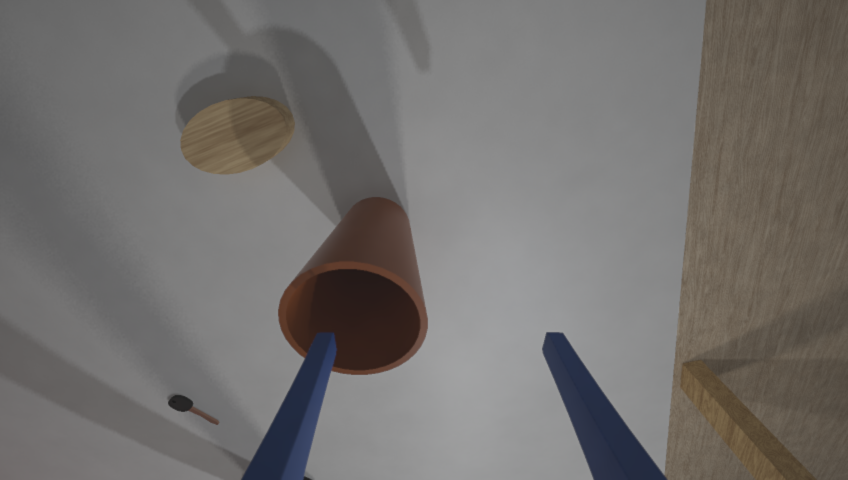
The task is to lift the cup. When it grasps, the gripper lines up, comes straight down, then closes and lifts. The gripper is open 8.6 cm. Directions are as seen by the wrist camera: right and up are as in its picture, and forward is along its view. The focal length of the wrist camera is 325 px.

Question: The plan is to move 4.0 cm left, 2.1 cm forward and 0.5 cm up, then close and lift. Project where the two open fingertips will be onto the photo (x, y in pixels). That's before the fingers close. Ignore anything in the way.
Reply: (262, 316) and (443, 316)

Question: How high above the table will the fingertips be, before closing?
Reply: 9.6 cm

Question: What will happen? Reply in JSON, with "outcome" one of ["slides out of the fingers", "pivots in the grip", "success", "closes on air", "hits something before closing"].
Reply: {"outcome": "success"}

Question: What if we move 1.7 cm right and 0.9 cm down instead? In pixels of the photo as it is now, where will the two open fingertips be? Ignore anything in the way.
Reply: (376, 362) and (584, 361)

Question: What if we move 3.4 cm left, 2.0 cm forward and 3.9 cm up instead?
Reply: (275, 245) and (457, 245)

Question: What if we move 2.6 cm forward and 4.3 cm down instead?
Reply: (349, 413) and (524, 412)

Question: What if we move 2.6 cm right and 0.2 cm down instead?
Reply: (398, 345) and (606, 344)
